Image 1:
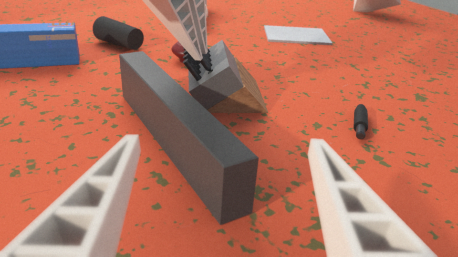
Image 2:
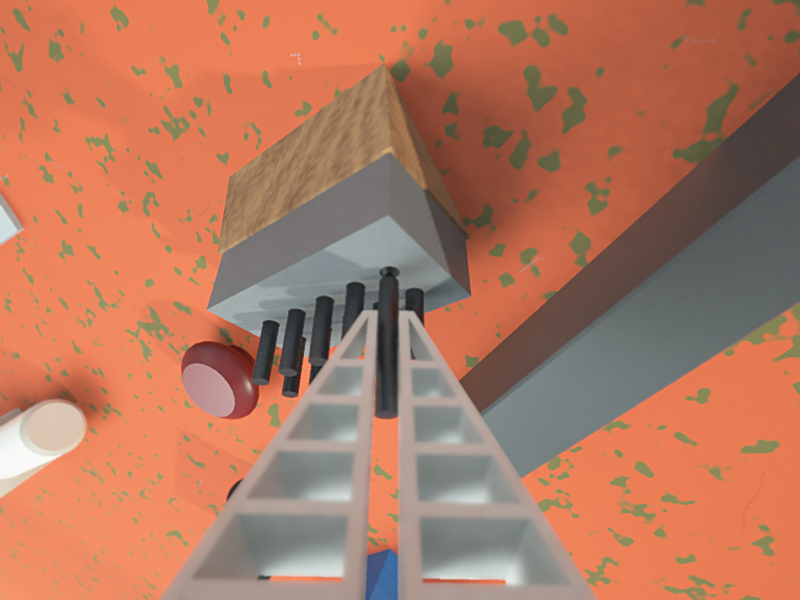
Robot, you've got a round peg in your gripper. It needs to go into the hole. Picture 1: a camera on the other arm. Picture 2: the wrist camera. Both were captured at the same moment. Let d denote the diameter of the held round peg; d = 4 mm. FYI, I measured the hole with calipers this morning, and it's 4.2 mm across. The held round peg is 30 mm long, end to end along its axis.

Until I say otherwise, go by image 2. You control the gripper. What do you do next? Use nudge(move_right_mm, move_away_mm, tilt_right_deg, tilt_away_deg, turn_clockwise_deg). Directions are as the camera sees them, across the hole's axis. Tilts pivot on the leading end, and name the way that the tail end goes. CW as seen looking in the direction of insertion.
nudge(0.1, 0.0, 0, 0, 0)
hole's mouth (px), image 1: (210, 71)
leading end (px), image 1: (210, 71)
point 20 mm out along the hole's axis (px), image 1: (192, 46)
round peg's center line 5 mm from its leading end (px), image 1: (206, 65)
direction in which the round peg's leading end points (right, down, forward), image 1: [0.53, 0.70, 0.48]
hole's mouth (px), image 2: (389, 272)
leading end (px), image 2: (389, 272)
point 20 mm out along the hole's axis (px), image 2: (387, 361)
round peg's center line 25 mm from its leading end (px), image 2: (386, 387)
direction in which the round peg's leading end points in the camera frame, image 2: [0.01, -0.83, 0.56]
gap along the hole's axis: 0 mm
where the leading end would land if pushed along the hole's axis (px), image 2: (389, 272)
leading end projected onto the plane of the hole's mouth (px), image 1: (210, 71)
